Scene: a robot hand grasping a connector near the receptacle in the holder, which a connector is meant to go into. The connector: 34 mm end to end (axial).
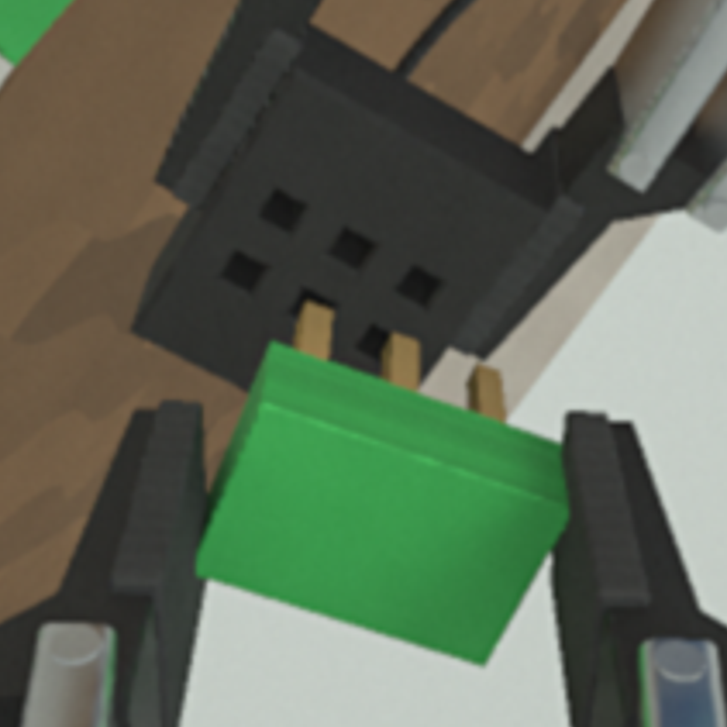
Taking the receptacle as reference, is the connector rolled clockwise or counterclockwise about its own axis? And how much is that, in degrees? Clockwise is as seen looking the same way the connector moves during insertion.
10° counterclockwise
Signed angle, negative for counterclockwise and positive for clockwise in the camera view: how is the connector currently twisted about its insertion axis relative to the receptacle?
-10°
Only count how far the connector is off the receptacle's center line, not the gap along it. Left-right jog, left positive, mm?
8.3 mm
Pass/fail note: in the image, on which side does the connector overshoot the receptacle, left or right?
Right
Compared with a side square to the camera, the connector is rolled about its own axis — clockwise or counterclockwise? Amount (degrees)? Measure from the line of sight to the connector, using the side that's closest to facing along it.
20° clockwise
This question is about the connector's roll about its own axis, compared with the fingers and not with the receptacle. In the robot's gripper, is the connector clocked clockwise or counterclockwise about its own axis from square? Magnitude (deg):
21° clockwise
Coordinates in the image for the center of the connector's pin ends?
(383, 383)
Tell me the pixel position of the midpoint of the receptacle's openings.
(330, 281)
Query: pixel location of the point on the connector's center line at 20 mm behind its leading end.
(380, 471)
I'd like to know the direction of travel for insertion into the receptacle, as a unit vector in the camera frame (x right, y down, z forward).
[0.01, -0.45, 0.89]
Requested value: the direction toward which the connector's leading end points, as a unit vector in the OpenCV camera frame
[0.01, -0.45, 0.89]
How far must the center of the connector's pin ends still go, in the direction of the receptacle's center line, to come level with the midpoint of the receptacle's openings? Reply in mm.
30.1 mm
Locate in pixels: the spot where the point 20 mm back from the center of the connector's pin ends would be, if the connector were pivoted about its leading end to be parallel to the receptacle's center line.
(380, 471)
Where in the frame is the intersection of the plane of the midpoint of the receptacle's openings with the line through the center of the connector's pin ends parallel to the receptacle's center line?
(385, 279)
